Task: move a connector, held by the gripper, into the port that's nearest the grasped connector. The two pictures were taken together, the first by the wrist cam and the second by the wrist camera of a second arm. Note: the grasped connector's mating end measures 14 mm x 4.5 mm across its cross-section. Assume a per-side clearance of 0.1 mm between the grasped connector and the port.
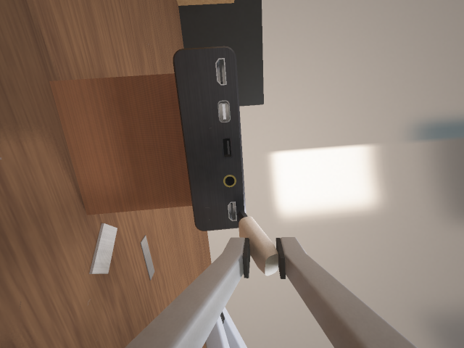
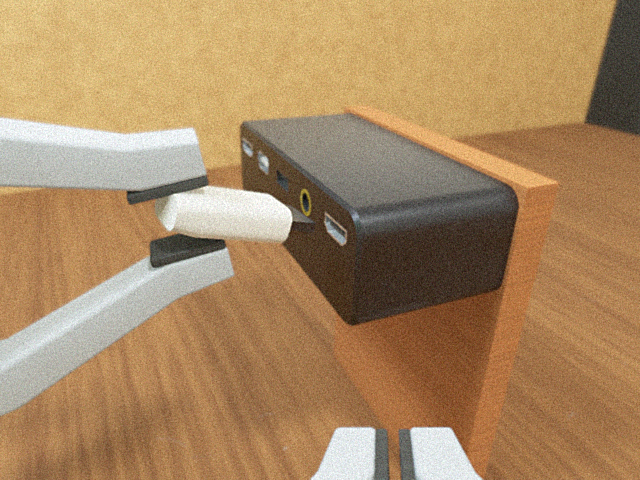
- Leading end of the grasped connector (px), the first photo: (240, 218)
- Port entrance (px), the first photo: (232, 211)
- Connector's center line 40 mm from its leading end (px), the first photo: (272, 264)
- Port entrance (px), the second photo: (335, 230)
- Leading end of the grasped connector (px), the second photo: (301, 221)
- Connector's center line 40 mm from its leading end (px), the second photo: (166, 206)
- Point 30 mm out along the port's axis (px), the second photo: (237, 246)
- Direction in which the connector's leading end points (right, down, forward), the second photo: [0.78, 0.05, 0.63]
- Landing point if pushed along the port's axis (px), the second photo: (336, 215)
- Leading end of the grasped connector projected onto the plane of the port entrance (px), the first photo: (238, 211)

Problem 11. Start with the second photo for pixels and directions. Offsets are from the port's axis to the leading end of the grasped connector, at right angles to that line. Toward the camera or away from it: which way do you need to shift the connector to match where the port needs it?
Away

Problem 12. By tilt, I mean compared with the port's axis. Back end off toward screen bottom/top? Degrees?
Toward screen top, 12°

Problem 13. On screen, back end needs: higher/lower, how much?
Lower, 12°

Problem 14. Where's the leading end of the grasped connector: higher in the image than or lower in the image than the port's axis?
Higher

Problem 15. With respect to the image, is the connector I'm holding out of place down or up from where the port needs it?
up

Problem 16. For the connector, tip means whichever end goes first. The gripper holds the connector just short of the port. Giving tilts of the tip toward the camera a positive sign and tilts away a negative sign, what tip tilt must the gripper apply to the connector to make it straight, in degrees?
+18°

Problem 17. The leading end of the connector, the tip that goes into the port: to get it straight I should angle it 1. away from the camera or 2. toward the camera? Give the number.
2

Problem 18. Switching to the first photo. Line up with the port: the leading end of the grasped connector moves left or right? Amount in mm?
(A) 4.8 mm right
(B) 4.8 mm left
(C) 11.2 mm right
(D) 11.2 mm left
B

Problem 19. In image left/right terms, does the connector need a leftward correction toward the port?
Yes

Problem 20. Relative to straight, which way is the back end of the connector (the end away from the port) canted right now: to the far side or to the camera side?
Far side
